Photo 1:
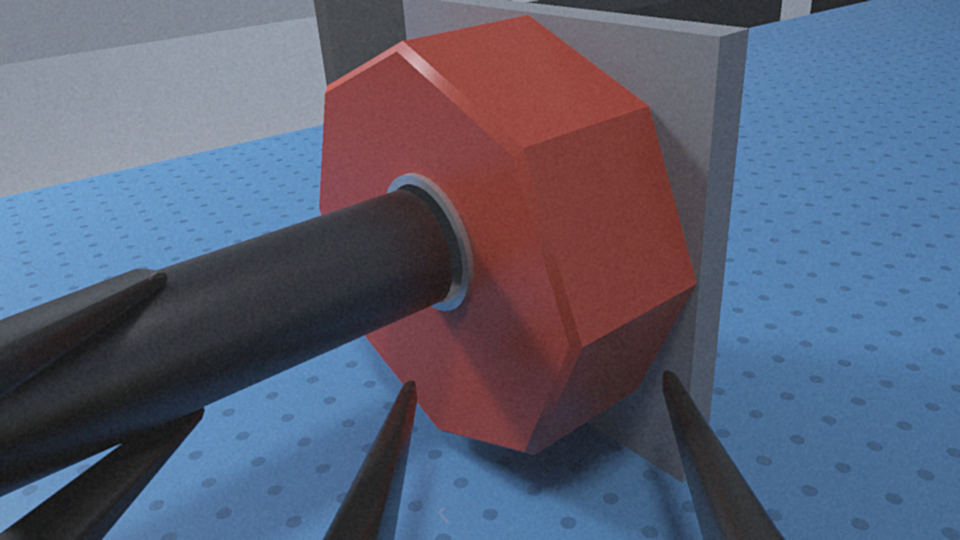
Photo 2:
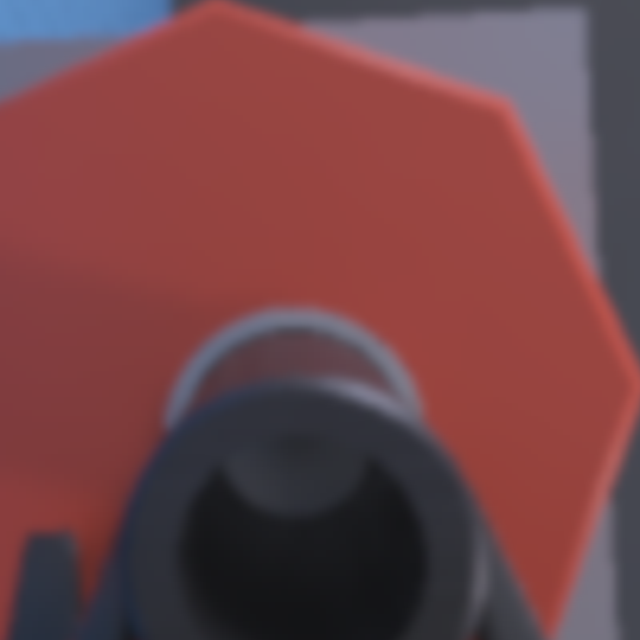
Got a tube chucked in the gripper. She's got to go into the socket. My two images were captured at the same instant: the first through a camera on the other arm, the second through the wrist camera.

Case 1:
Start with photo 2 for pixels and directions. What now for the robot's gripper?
It's lined up and straight, so slide it straight in.
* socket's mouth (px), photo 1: (423, 244)
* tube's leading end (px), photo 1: (415, 247)
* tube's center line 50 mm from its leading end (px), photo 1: (168, 343)
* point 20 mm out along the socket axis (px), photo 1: (337, 277)
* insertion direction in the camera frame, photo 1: [0.77, -0.34, 0.54]
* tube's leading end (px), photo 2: (294, 441)
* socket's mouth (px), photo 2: (294, 439)
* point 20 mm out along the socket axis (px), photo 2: (295, 458)
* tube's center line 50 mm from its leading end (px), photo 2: (298, 498)
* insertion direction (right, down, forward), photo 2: [0.07, 0.02, 1.00]
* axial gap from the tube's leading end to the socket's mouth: 2.0 mm
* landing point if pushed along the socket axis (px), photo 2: (294, 439)
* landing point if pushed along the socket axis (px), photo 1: (423, 244)
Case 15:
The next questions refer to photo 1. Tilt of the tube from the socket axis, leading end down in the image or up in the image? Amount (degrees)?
0°
